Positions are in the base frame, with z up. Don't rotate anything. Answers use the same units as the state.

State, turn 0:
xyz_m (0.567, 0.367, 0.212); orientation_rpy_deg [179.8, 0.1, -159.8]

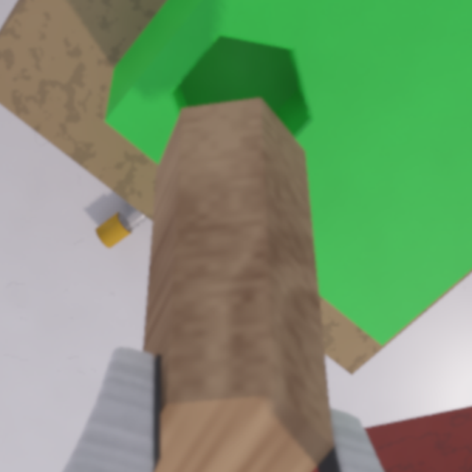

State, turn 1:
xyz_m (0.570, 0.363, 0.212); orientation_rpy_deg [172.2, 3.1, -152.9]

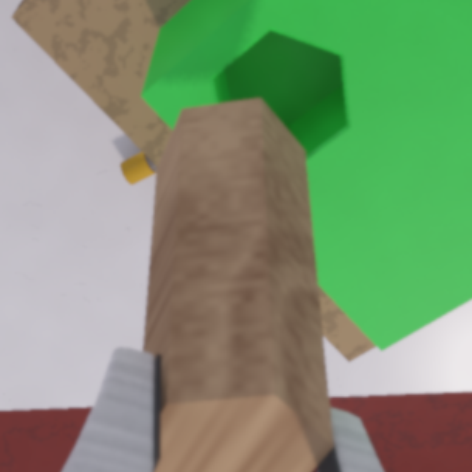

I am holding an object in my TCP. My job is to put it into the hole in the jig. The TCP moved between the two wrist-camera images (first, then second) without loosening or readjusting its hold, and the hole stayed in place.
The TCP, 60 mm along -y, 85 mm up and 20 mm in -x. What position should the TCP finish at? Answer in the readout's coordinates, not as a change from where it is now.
(0.550, 0.303, 0.297)
